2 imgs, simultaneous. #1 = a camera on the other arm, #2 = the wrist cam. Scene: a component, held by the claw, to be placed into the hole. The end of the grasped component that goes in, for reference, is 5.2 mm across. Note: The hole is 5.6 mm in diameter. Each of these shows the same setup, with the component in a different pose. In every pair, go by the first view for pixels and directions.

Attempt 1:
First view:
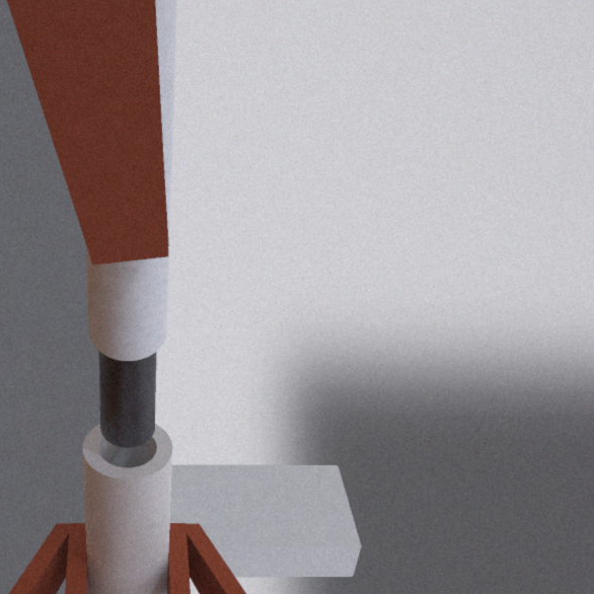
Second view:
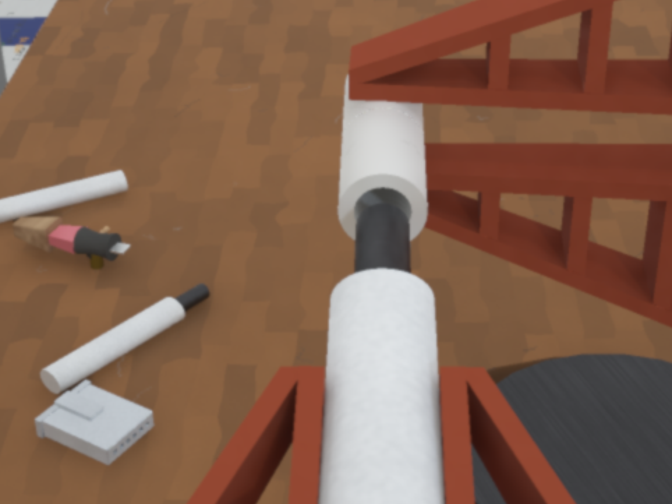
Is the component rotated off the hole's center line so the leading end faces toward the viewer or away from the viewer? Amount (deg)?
0°

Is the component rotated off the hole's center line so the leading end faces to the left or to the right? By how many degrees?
0°

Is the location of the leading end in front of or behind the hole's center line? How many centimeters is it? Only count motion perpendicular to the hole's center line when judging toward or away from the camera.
0.0 cm

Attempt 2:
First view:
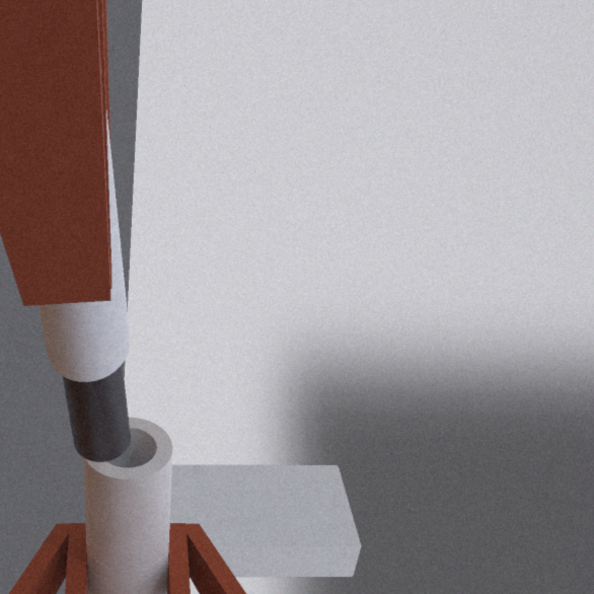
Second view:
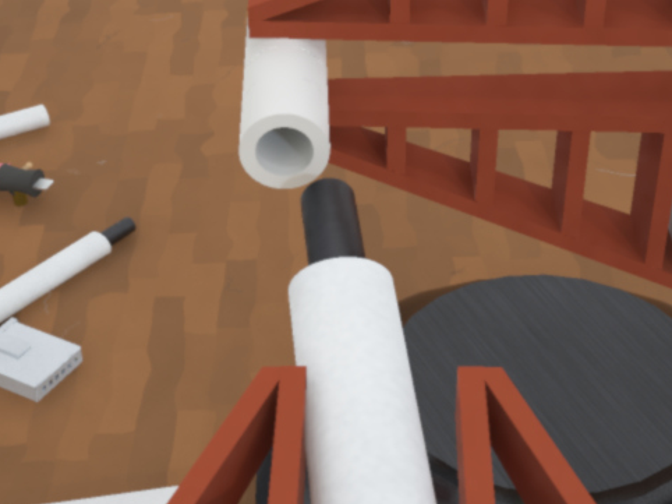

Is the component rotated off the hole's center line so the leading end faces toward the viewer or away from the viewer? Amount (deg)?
4° away

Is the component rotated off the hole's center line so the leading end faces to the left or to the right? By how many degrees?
5° right

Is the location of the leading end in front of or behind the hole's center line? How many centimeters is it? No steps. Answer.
0.4 cm in front

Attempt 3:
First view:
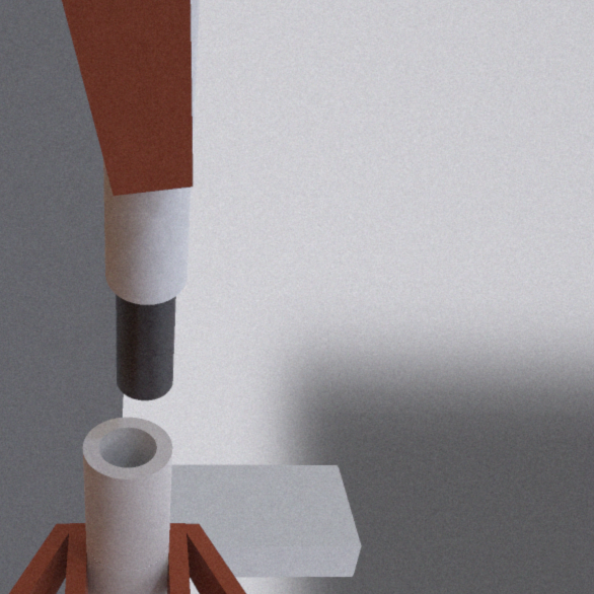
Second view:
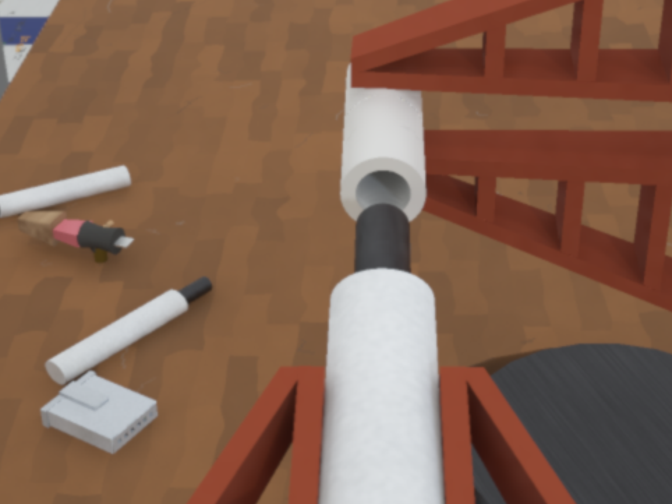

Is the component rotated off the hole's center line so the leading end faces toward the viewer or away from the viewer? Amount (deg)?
0°

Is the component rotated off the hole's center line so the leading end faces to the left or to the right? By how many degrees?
0°

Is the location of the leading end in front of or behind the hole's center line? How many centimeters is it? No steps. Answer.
0.0 cm

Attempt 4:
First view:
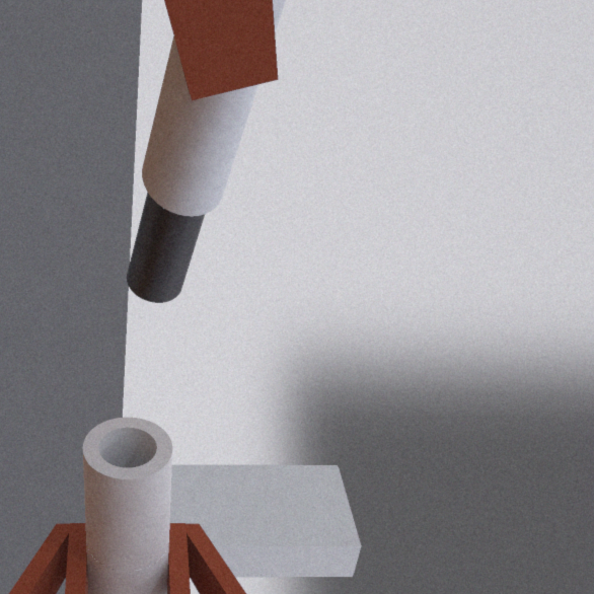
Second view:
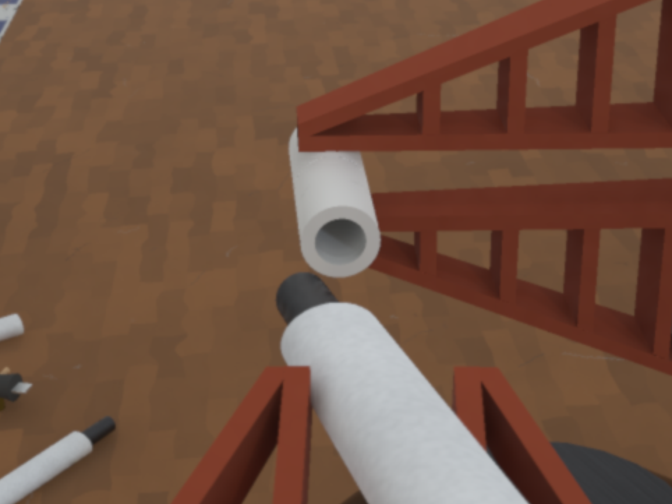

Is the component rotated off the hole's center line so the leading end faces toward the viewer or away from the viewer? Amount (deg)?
10° away

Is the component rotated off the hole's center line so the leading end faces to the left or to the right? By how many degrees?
10° left

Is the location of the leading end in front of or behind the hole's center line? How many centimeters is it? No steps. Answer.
0.5 cm behind

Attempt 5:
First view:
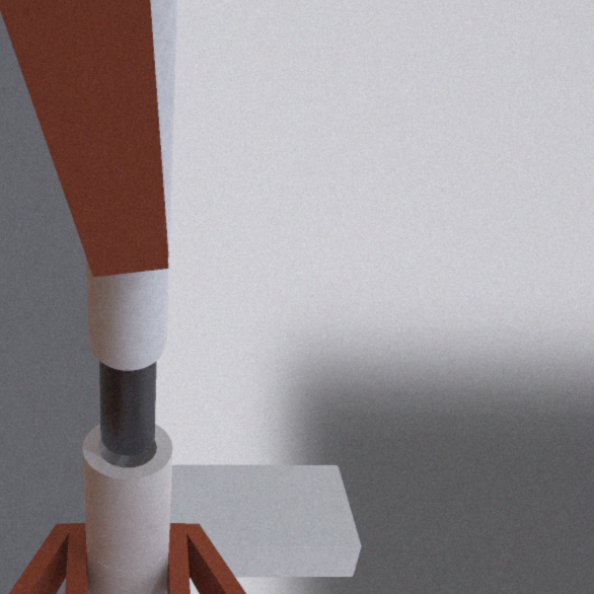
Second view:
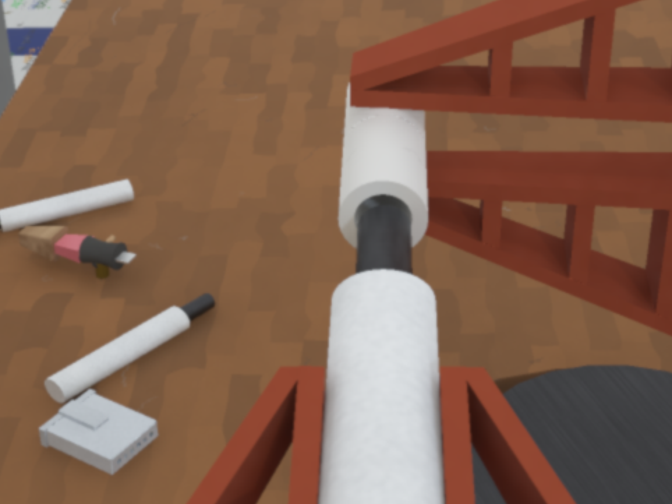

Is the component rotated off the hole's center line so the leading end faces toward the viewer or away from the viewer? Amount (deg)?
0°

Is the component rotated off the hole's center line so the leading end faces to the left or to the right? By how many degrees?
0°

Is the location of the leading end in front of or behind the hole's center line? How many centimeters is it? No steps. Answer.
0.0 cm
